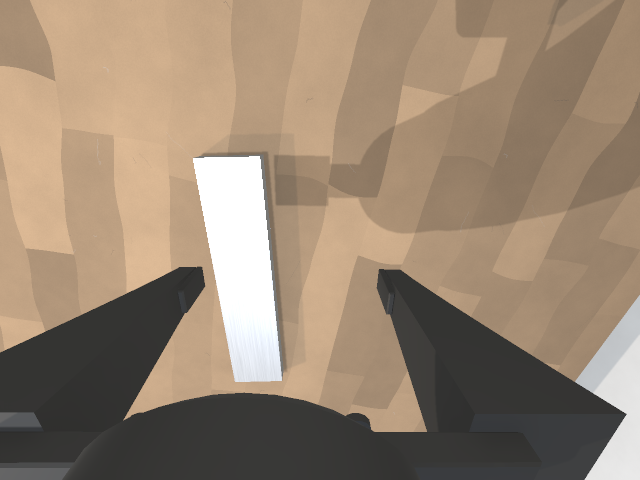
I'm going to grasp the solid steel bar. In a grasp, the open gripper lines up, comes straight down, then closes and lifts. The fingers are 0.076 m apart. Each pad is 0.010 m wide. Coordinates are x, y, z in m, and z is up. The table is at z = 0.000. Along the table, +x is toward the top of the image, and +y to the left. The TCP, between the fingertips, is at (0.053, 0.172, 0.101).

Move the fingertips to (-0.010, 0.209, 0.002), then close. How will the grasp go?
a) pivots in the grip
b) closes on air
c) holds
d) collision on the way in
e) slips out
c

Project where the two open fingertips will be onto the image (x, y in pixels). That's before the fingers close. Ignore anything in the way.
(214, 282) and (304, 283)

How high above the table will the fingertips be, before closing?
0.002 m

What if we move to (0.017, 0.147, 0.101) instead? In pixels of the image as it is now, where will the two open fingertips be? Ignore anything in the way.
(266, 340) and (421, 341)

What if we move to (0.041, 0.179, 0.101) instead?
(191, 297) and (359, 299)

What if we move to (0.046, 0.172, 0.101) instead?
(206, 289) and (376, 291)

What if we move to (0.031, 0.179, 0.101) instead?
(195, 317) and (357, 318)

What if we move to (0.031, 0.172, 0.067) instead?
(231, 280) and (362, 281)

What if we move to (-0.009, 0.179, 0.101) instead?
(208, 379) and (353, 380)

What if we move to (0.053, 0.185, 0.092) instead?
(181, 267) and (344, 269)

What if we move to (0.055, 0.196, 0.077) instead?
(172, 248) and (320, 250)
